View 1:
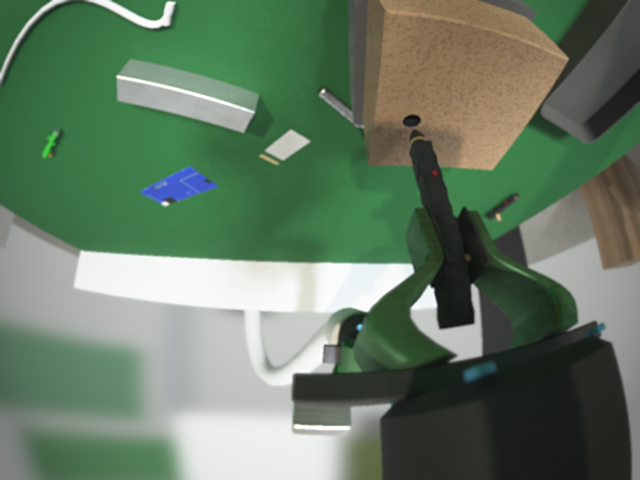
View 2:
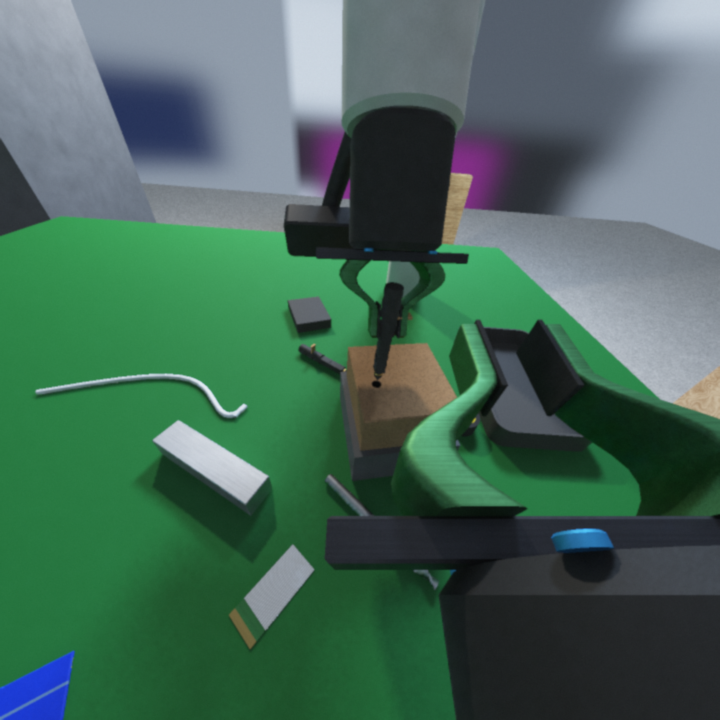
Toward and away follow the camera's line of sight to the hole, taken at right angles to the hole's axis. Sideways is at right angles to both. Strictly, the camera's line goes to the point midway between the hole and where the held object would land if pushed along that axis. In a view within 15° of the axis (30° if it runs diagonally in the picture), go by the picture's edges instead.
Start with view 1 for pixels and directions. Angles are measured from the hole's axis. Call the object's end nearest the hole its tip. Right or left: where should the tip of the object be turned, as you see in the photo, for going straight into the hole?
right
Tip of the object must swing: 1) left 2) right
2
